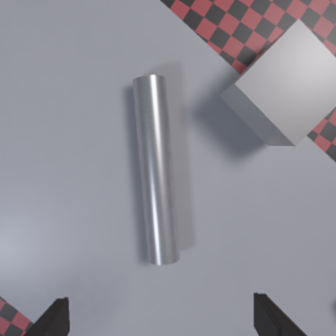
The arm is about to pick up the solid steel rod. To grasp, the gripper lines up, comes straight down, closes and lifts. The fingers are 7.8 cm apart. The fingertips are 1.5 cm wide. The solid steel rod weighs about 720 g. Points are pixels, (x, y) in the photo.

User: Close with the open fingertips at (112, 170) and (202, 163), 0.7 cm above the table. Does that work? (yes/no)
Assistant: yes
